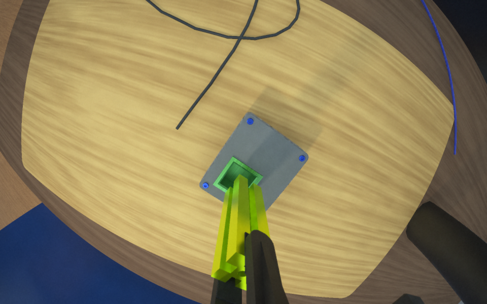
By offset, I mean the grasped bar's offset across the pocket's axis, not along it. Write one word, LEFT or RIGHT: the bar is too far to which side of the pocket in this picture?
RIGHT
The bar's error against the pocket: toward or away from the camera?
Away
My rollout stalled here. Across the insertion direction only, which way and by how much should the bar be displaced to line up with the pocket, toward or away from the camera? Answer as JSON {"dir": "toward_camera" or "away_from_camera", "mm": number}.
{"dir": "toward_camera", "mm": 2.6}
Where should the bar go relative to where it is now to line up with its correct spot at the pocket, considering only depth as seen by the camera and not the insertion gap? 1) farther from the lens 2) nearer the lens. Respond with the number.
2
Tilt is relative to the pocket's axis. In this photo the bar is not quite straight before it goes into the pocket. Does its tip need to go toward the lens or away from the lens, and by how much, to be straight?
Away from the lens, 2°
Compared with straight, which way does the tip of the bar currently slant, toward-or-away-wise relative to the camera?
Toward the camera
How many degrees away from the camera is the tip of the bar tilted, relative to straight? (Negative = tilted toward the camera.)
-2°
